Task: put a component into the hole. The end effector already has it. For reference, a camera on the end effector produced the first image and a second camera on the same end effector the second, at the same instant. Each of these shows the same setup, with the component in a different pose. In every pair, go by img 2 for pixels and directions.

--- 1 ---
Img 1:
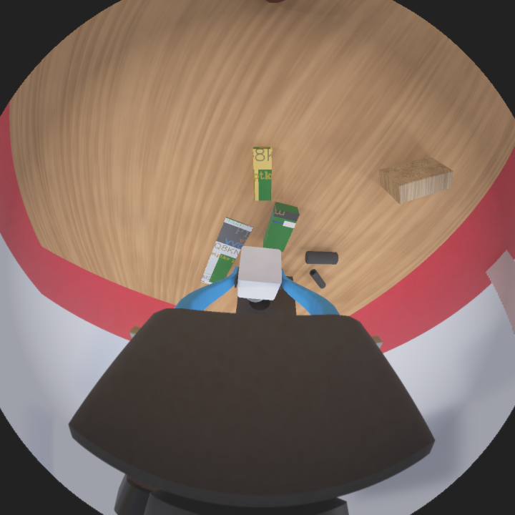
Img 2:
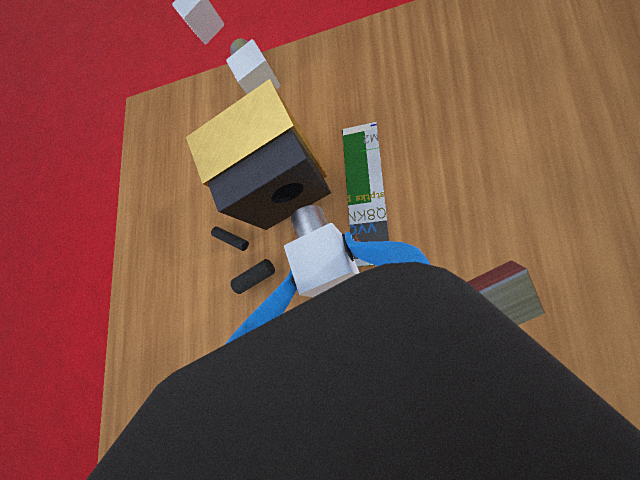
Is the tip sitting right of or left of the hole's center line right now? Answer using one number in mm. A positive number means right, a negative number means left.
5.4

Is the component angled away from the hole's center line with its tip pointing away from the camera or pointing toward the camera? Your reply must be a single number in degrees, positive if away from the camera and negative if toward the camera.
6.6

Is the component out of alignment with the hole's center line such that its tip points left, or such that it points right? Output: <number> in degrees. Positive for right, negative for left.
4.3
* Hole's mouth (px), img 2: [287, 193]
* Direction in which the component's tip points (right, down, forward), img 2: [-0.33, -0.87, 0.37]

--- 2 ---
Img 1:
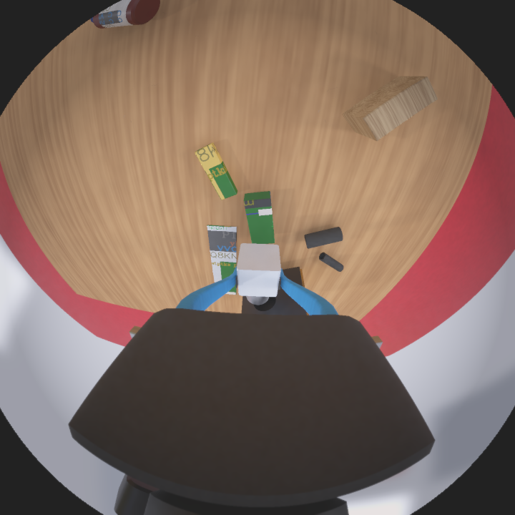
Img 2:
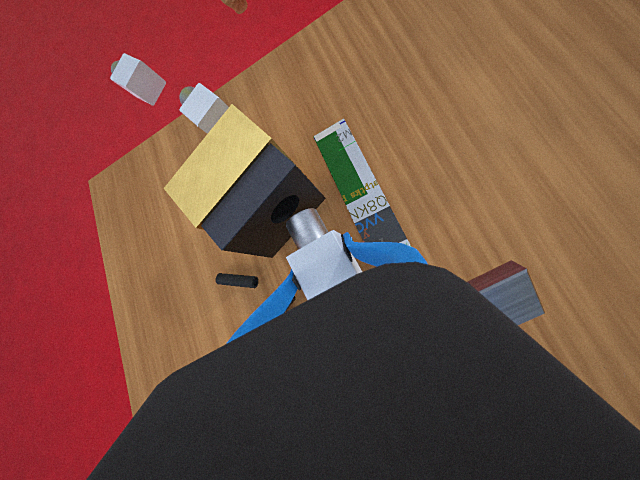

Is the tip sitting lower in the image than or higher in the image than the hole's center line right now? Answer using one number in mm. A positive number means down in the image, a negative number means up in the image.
-3.5

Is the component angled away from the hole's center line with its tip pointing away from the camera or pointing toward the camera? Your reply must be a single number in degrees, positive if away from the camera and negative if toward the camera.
-7.5

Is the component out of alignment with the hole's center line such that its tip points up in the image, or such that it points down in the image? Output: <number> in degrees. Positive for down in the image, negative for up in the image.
-17.1
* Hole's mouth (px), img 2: [285, 209]
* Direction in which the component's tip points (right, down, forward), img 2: [-0.47, -0.87, 0.17]

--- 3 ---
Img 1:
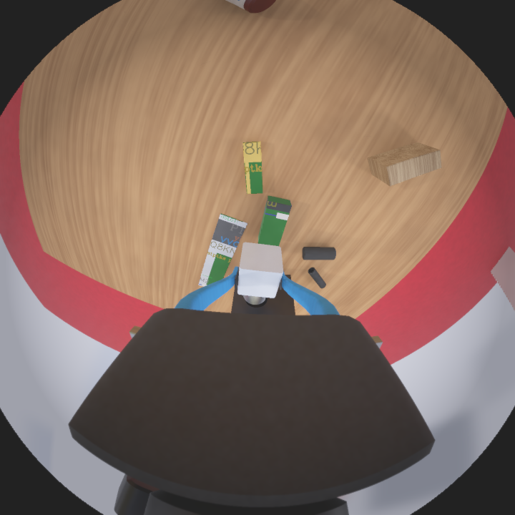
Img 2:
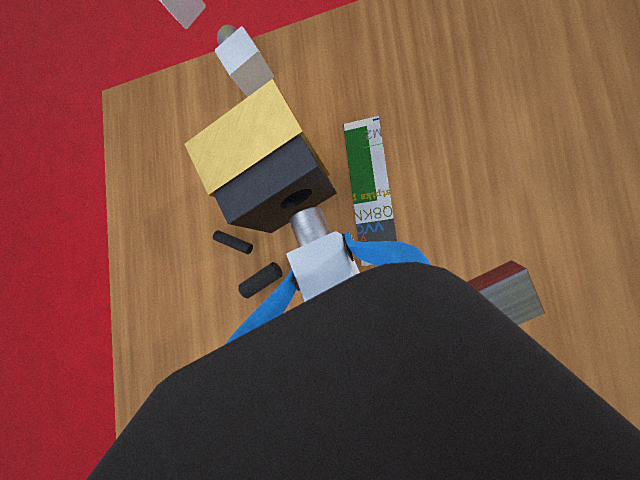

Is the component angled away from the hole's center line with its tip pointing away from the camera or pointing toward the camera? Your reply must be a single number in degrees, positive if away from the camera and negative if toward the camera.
-0.5

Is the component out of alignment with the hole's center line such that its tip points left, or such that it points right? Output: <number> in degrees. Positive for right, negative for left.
5.8
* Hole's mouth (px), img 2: [296, 199]
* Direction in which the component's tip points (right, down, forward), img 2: [-0.38, -0.91, 0.16]
